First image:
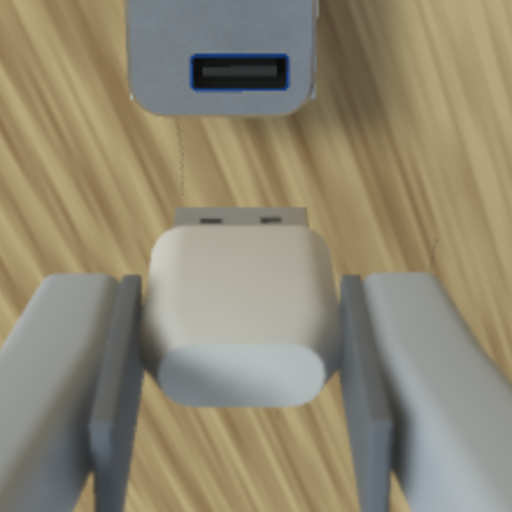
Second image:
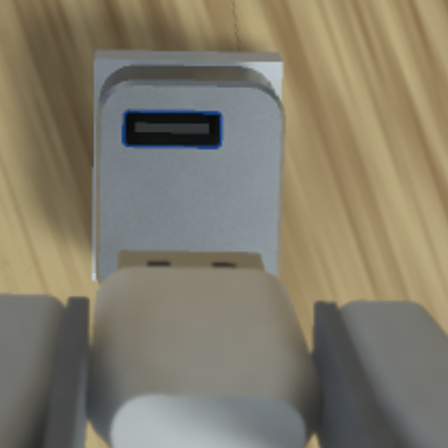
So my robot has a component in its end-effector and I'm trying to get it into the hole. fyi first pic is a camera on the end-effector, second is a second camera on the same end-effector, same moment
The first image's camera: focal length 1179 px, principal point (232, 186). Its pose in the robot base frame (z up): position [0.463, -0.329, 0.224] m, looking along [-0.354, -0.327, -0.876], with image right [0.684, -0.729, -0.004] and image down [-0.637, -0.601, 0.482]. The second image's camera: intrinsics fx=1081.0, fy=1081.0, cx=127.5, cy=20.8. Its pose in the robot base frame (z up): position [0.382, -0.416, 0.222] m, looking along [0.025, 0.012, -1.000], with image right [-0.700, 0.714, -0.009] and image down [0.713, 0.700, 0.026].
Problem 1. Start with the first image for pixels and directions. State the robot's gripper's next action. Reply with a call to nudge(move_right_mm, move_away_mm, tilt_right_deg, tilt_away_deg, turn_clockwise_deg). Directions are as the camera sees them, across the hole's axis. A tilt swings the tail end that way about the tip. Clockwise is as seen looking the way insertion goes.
nudge(-0.1, 0.1, 0, 0, 0)
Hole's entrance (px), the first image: (239, 72)
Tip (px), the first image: (240, 226)
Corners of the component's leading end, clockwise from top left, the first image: (174, 206), (307, 206), (306, 247), (175, 247)
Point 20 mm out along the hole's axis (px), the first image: (239, 103)
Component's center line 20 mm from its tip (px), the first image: (241, 293)
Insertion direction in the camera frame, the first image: [0.01, -0.37, 0.93]
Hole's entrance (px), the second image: (172, 129)
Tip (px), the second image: (188, 273)
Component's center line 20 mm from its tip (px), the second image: (197, 342)
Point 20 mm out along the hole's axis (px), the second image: (175, 156)
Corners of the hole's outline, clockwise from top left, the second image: (125, 112), (220, 113), (219, 146), (124, 144)
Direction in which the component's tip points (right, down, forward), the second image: [0.01, -0.15, 0.99]
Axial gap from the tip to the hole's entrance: 75.1 mm
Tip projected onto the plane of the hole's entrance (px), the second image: (171, 129)
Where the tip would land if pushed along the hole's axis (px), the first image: (240, 72)
